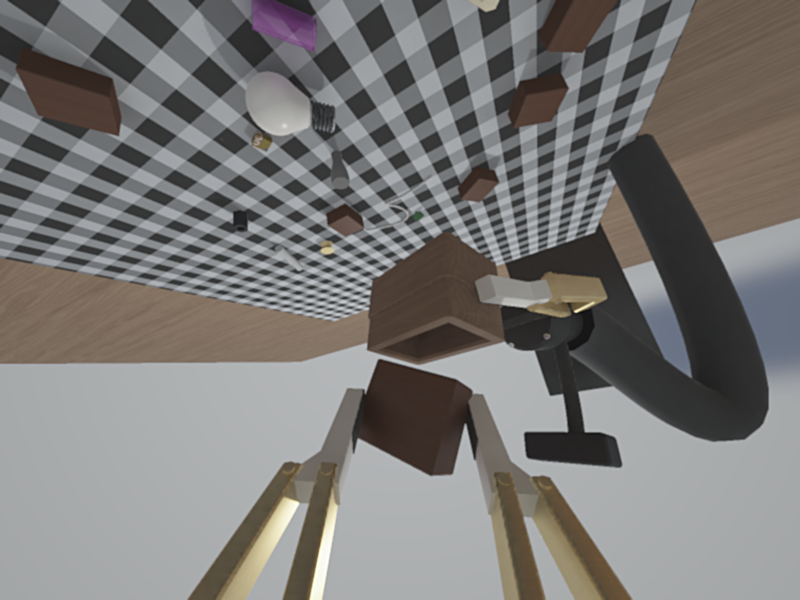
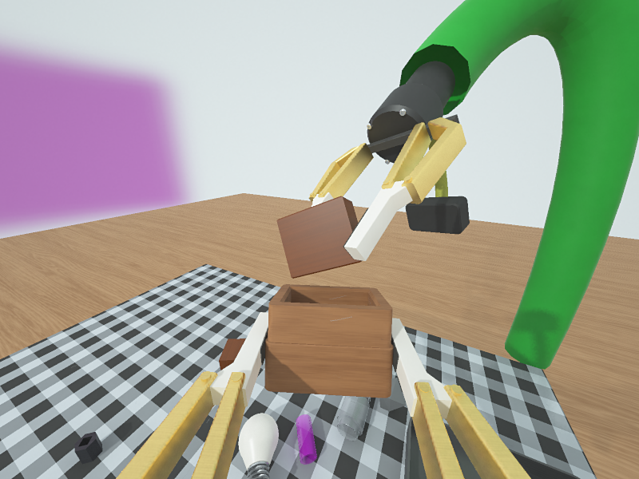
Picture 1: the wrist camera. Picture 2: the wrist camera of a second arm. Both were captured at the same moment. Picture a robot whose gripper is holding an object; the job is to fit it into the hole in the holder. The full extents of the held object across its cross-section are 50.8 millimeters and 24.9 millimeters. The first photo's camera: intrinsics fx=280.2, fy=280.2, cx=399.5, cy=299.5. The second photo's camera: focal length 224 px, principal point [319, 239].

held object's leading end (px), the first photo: [424, 373]
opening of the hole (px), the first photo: [430, 345]
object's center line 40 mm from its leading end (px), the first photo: [401, 447]
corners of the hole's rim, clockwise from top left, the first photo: [380, 350], [448, 324], [487, 341], [417, 361]
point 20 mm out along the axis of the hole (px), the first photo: [430, 379]
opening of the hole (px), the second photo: [329, 295]
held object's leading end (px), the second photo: [330, 268]
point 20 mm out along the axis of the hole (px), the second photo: [330, 266]
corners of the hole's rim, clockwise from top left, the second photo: [291, 287], [368, 290], [377, 305], [283, 301]
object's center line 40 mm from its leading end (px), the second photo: [315, 214]
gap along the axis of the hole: 18 mm
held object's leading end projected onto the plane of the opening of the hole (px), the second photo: [329, 292]
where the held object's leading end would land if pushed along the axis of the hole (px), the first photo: [424, 343]
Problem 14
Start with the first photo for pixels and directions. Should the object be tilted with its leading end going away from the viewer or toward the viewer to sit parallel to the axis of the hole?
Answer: away
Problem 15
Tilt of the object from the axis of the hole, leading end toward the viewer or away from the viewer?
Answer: toward
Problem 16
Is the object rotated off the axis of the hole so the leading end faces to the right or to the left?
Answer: right
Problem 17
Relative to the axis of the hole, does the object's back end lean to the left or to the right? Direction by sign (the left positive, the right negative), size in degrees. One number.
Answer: +17
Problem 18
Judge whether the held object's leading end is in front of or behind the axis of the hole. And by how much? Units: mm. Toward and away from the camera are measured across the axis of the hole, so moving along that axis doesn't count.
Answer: in front, 4 mm
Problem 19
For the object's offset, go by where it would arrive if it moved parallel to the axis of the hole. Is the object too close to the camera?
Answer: Yes.
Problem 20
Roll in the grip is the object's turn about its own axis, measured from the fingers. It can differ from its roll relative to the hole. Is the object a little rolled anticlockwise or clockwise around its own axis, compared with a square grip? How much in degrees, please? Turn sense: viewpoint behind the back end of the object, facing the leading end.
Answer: anticlockwise, 30°
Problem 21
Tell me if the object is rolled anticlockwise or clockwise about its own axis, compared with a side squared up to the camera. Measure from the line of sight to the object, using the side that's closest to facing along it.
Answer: anticlockwise
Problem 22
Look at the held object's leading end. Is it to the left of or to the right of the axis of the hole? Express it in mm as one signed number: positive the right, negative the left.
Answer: -4
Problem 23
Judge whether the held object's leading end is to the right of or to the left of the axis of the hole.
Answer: left
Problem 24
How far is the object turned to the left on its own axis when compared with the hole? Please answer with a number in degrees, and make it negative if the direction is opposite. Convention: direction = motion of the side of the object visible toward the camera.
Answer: -20
